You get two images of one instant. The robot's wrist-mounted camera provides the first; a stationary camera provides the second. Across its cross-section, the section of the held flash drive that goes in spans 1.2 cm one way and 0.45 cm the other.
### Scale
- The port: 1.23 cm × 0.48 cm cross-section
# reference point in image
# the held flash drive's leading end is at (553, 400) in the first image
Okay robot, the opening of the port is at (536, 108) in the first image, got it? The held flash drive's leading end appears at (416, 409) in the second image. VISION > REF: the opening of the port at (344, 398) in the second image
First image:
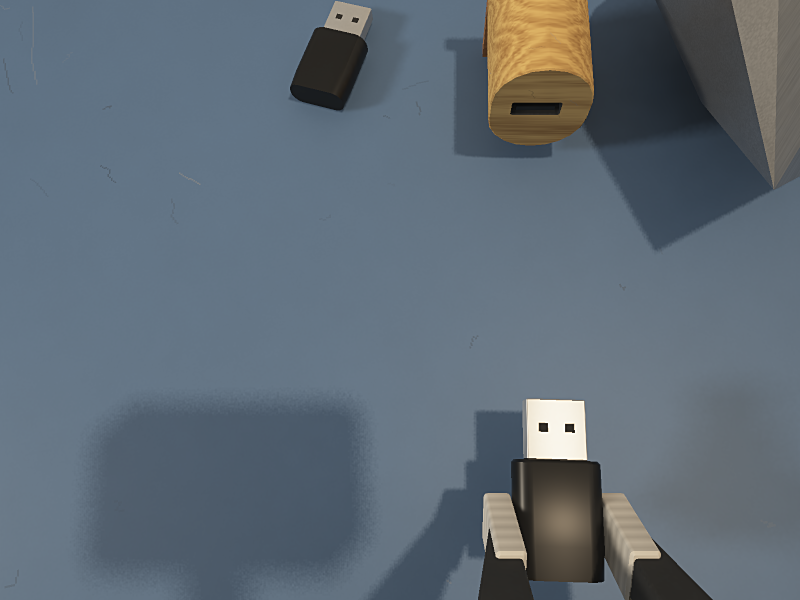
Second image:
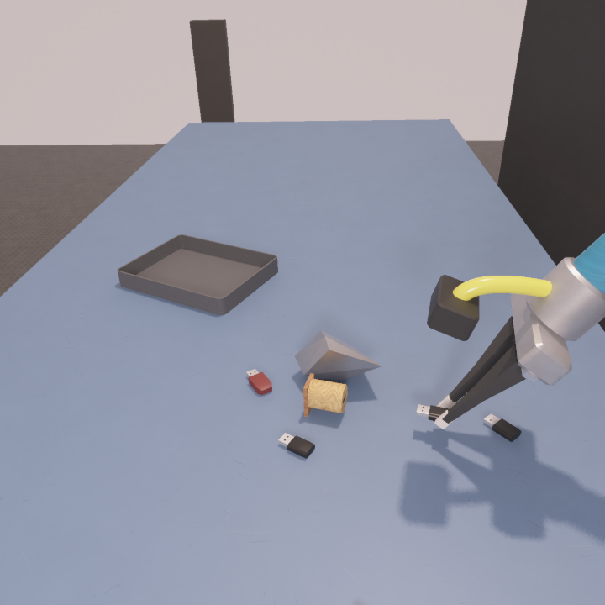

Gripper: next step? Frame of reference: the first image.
Tilt the held flash drive's tail end 2.3° closer to the camera, pivoting on its tip. Turn it 2.6° counterclockwise, as seen from its tail end. Move the held flash drive 1.4 mm left and 2.6 mm farther from the camera. Then push it straight in.
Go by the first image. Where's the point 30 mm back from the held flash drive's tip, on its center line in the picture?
(558, 556)
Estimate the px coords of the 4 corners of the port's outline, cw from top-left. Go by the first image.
(512, 102), (563, 102), (559, 114), (509, 114)
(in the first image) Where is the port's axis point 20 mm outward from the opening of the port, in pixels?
(538, 180)
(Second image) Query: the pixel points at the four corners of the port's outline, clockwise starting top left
(345, 393), (345, 396), (342, 404), (342, 400)
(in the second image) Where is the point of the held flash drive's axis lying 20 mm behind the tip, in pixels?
(437, 414)
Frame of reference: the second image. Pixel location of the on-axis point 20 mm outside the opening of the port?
(363, 402)
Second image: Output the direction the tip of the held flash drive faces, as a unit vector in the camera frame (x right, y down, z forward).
[-0.95, -0.17, 0.25]
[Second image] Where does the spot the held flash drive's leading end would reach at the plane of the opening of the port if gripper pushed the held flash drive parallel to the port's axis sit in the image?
(344, 396)
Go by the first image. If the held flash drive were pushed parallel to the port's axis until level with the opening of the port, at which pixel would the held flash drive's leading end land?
(541, 101)
